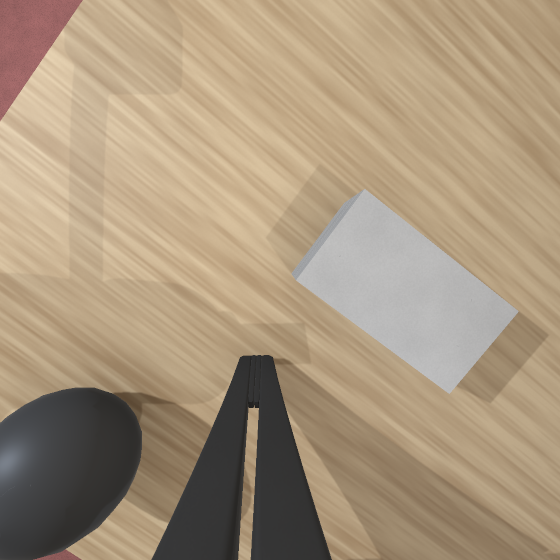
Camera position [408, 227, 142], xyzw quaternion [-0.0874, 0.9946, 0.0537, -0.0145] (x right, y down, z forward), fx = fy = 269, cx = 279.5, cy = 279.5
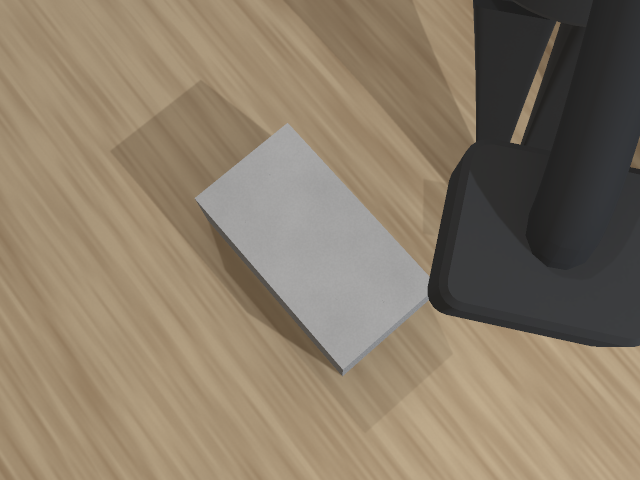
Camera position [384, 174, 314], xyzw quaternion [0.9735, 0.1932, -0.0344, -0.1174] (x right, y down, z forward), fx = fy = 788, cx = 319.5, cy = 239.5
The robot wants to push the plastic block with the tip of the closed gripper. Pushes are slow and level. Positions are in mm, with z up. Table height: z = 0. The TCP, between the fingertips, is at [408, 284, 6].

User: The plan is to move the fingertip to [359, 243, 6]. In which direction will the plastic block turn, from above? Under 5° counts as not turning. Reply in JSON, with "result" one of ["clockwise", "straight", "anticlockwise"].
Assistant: {"result": "straight"}
